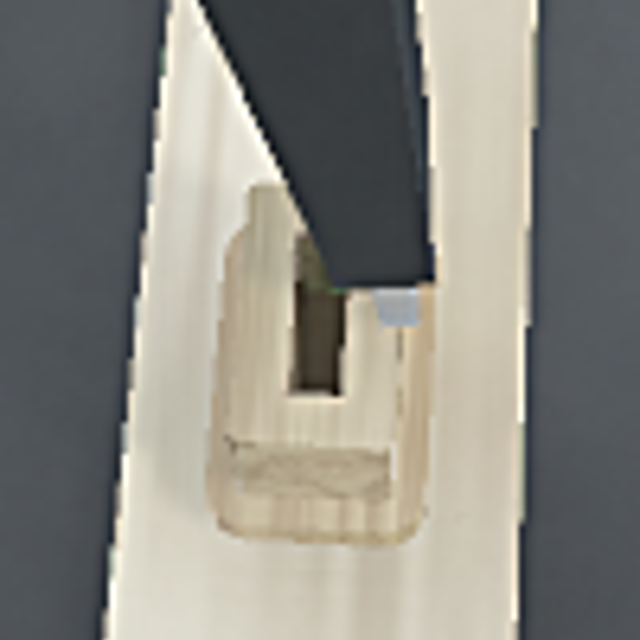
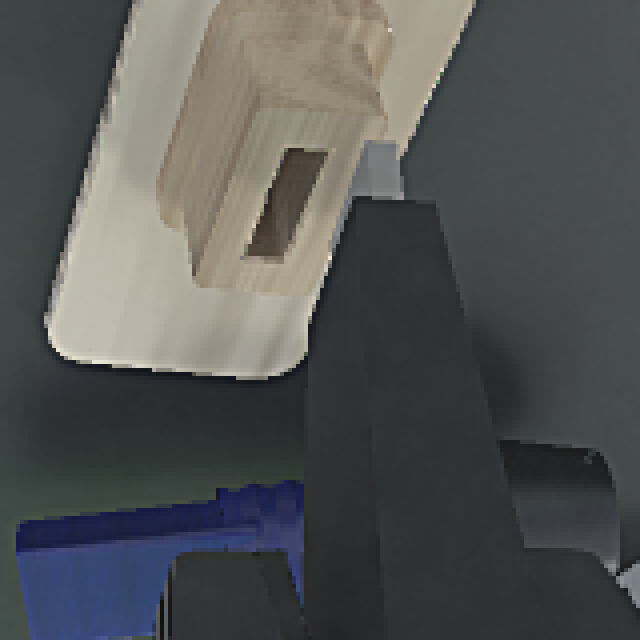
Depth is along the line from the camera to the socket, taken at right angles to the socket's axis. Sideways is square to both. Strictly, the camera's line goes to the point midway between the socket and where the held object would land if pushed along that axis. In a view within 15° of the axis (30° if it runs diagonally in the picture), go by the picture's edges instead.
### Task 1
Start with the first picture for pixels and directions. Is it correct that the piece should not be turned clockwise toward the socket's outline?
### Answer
No

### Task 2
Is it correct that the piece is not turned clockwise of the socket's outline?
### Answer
Yes

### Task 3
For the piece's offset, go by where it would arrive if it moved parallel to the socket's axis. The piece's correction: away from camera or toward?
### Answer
Toward the camera.

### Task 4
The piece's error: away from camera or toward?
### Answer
Away from the camera.

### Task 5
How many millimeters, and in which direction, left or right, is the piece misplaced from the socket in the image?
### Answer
5 mm, right

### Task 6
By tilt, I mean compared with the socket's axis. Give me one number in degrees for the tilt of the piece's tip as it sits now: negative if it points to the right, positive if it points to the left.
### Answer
-6°

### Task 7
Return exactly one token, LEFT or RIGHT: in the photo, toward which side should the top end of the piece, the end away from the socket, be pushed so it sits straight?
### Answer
RIGHT
